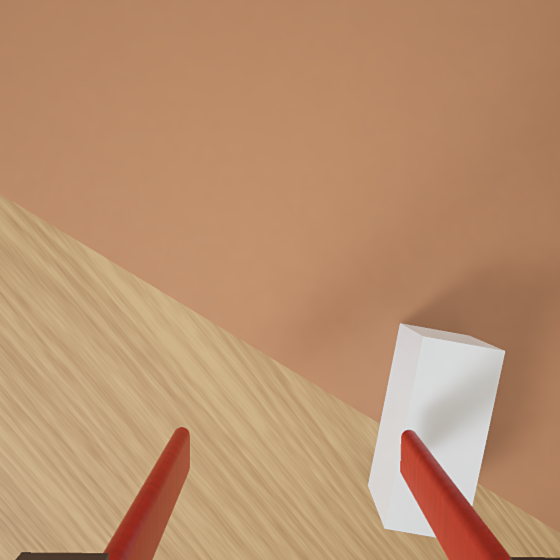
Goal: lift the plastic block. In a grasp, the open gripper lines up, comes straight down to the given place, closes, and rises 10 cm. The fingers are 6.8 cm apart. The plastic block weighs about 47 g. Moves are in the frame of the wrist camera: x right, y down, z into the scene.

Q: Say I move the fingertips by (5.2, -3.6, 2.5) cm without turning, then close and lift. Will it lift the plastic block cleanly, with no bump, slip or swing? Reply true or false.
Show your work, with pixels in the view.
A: Open fingertips: (340, 330) and (518, 332)
Their height above the table: 0.7 cm
Way in: clear.
The fingers overlap it by 2.1 cm from their tips.
Width at the pads: 2.8 cm
Once gripped, the pads press on it head-on.
Weight: about 47 g
Center of mass: (429, 424), 3.2 cm horizontally from the middle of where it's gripped
The pads can hold that.
Answer: true
